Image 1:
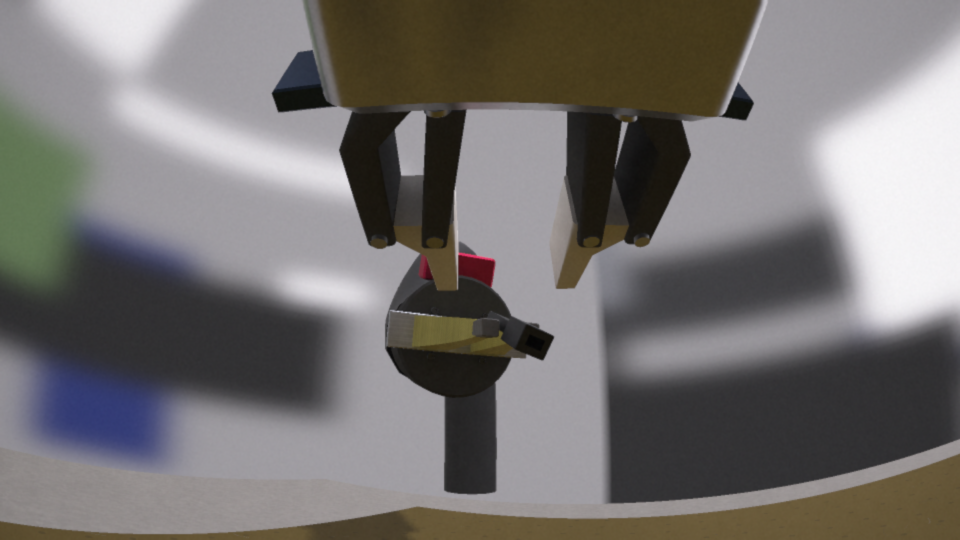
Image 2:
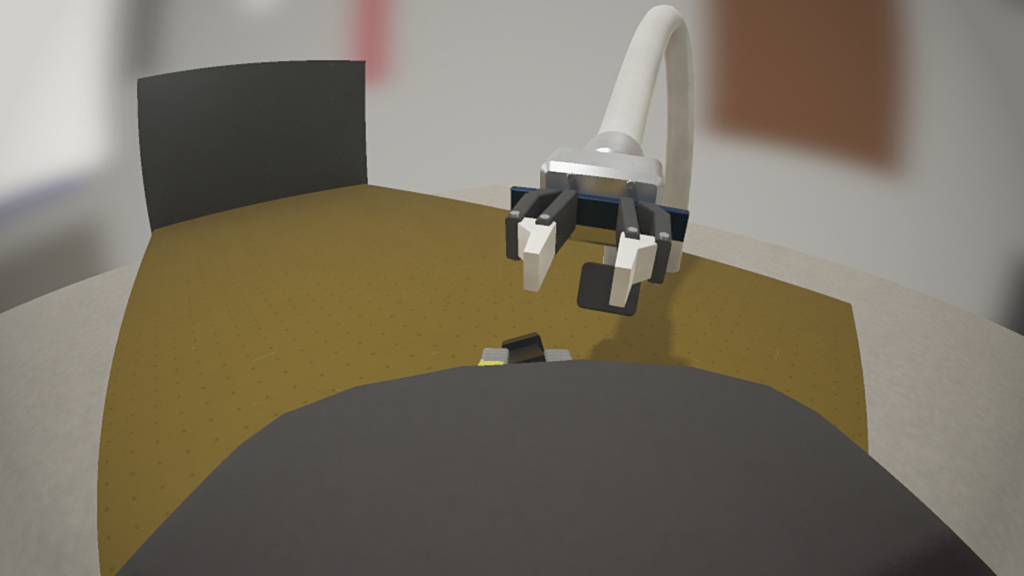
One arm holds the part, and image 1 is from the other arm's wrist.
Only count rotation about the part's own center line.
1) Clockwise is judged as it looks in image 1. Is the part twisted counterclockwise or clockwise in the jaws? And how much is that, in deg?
clockwise, 17 degrees

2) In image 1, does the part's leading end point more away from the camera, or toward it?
toward

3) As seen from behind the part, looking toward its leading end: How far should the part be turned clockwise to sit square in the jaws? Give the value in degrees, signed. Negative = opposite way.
17

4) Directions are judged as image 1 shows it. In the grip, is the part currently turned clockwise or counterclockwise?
clockwise
